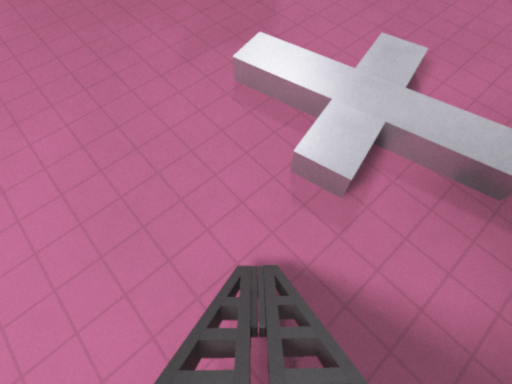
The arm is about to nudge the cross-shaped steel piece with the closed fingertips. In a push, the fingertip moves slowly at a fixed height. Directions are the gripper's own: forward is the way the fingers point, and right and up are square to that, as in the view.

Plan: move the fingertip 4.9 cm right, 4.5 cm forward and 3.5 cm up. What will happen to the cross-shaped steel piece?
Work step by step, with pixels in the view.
The push goes from [257, 270] to [362, 142].
In the view, it goes mostly up.
The center of mass is at [364, 105].
The push's line passes right of the center of mass.
Pushing up, right of the center of mass, turns it counterclockwise.
Answer: It slides, and turns counterclockwise by about 15° (seen from above).
